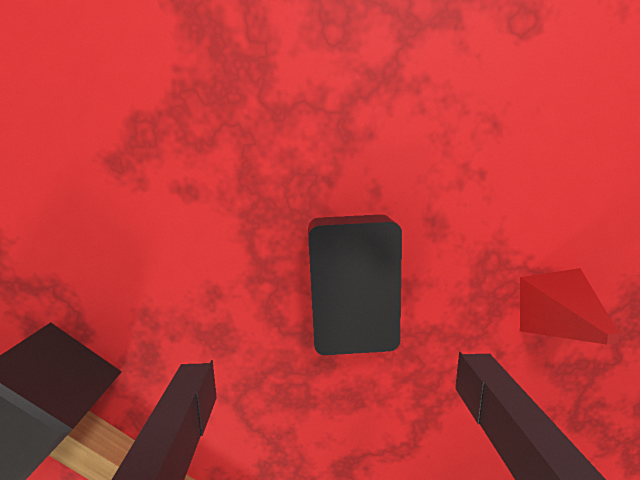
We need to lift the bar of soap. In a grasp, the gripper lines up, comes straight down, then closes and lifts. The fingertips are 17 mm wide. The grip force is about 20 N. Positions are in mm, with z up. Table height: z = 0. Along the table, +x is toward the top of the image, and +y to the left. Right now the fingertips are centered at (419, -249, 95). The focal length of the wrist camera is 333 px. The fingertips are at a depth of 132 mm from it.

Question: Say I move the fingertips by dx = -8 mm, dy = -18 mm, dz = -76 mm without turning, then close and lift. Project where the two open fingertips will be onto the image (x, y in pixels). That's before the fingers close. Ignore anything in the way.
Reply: (277, 310) and (430, 305)

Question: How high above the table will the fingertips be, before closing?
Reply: 19 mm

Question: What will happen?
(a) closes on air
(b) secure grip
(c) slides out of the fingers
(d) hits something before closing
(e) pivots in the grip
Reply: b

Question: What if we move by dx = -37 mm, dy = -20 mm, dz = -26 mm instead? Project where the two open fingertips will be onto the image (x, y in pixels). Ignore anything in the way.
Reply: (275, 409) and (466, 402)

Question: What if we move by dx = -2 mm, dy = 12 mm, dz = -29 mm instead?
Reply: (206, 343) and (406, 336)

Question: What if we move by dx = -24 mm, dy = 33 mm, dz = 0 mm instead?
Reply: (137, 431) and (373, 421)

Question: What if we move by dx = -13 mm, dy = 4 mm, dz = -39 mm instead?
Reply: (229, 351) and (414, 345)
